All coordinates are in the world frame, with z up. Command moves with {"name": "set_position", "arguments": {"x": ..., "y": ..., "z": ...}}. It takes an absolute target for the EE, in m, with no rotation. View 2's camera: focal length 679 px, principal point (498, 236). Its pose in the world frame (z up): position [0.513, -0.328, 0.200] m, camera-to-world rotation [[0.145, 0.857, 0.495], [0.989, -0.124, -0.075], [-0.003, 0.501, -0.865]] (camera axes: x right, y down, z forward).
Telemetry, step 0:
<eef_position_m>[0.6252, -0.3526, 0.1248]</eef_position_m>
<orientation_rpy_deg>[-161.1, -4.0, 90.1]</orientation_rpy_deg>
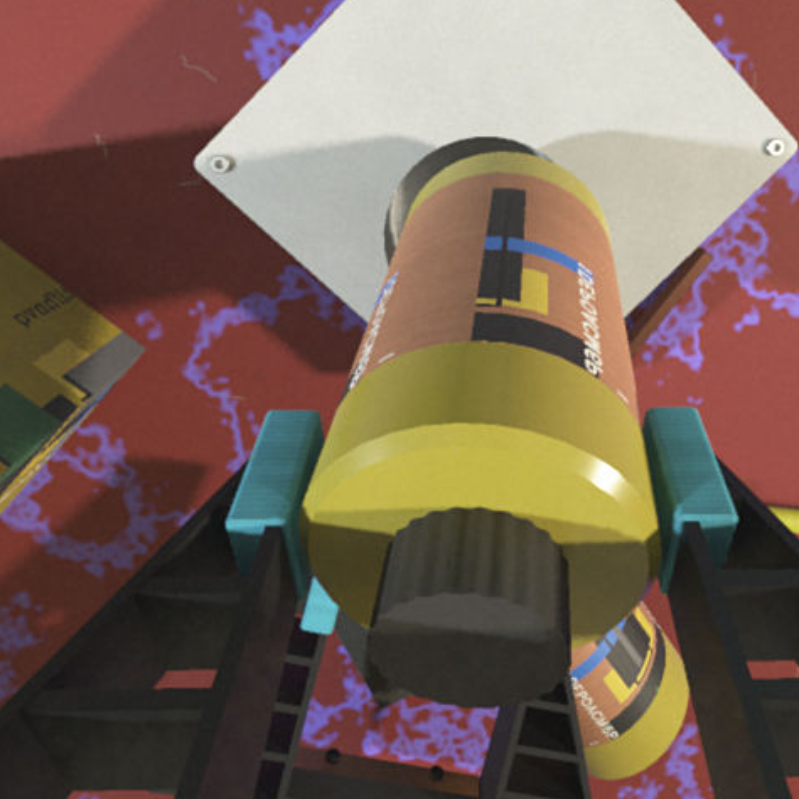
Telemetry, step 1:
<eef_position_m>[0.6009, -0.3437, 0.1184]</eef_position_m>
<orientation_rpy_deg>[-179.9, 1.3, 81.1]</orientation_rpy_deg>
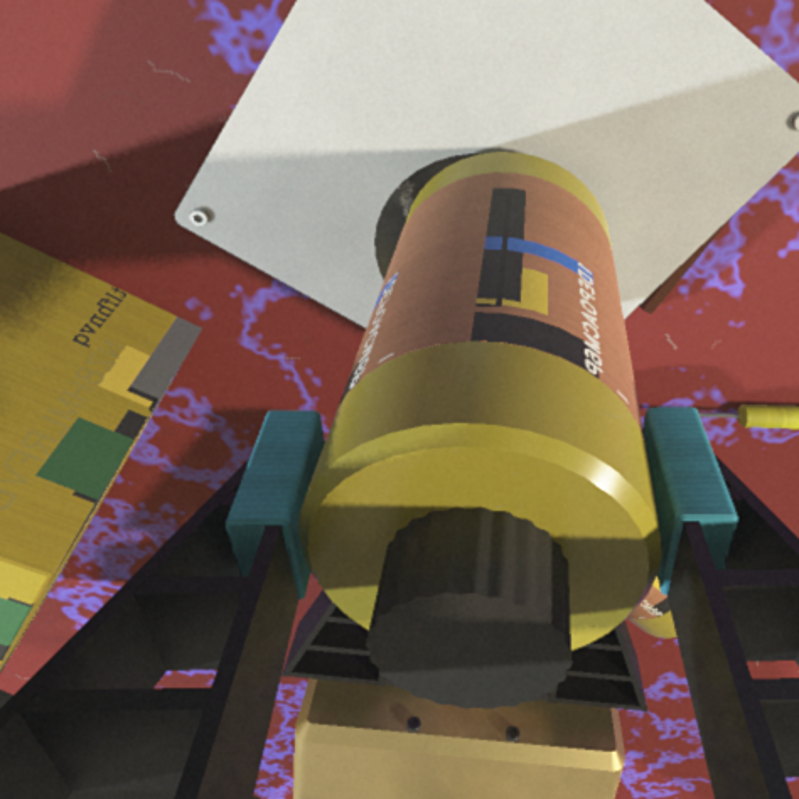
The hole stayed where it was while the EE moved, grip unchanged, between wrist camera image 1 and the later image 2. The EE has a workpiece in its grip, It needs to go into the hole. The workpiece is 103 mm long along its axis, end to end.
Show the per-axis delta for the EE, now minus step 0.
[-0.0243, 0.0089, -0.0064]

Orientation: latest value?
[-179.9, 1.3, 81.1]

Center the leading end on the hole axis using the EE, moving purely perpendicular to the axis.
{"name": "set_position", "arguments": {"x": 0.6035, "y": -0.3509, "z": 0.1184}}
